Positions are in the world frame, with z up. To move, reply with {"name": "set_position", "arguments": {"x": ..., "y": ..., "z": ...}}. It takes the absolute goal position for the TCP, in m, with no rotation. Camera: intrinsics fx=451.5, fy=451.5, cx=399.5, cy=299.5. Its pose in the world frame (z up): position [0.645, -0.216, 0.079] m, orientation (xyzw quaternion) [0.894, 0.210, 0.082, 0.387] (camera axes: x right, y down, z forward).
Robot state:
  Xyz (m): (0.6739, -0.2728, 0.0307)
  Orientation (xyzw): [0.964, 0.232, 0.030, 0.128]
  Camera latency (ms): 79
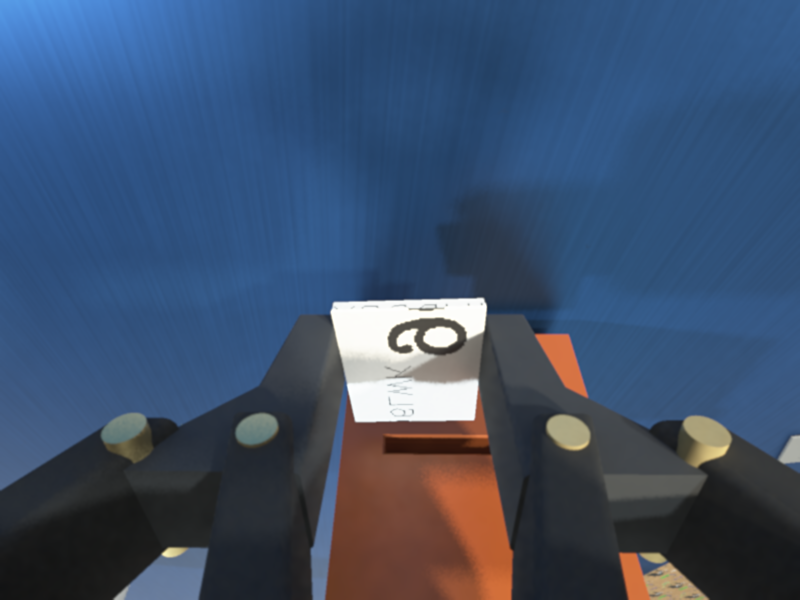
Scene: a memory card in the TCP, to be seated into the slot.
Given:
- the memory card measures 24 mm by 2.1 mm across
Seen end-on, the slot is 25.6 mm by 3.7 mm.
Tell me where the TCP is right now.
(0.6739, -0.2728, 0.0307)
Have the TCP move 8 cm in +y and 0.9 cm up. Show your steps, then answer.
Now at (0.6739, -0.2728, 0.0307)
Move by (0.0000, 0.0800, 0.0090)
x: 0.6739 + 0.0000 = 0.6739
y: -0.2728 + 0.0800 = -0.1928
z: 0.0307 + 0.0090 = 0.0397
Answer: {"name": "set_position", "arguments": {"x": 0.6739, "y": -0.1928, "z": 0.0397}}
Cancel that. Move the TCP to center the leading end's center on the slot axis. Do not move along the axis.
{"name": "set_position", "arguments": {"x": 0.6797, "y": -0.2698, "z": 0.0333}}
